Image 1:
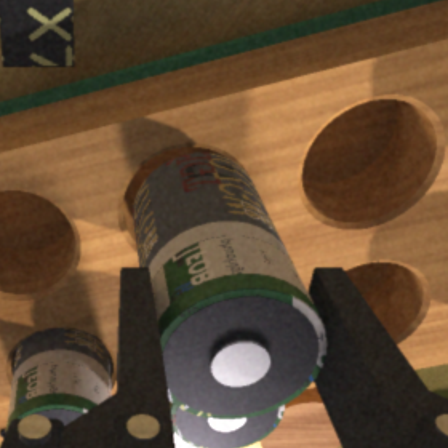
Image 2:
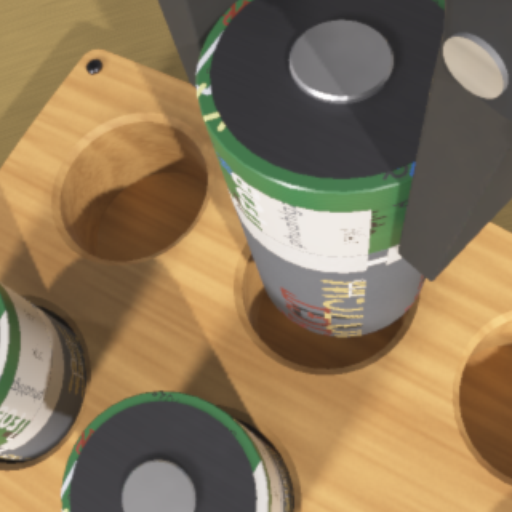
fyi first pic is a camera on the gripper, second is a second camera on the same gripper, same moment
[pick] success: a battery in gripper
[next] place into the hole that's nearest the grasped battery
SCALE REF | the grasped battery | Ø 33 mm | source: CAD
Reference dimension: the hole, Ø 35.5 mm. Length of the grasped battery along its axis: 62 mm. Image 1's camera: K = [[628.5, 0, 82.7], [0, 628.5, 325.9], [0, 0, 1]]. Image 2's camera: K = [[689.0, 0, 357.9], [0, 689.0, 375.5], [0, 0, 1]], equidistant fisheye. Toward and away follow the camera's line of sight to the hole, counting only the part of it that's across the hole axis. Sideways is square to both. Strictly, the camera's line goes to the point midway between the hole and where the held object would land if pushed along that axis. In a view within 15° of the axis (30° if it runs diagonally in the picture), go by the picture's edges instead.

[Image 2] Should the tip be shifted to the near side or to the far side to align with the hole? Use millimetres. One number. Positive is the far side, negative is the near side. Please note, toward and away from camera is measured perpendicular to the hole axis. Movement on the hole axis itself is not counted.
-2.4
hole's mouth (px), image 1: (185, 209)
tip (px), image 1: (194, 211)
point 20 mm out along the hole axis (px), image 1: (195, 245)
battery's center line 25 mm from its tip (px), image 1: (209, 260)
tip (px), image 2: (343, 254)
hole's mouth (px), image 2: (326, 282)
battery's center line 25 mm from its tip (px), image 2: (342, 198)
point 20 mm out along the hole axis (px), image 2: (323, 247)
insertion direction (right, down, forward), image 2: [-0.02, 0.19, 0.98]
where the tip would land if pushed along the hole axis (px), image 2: (343, 270)
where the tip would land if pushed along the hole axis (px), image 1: (189, 195)
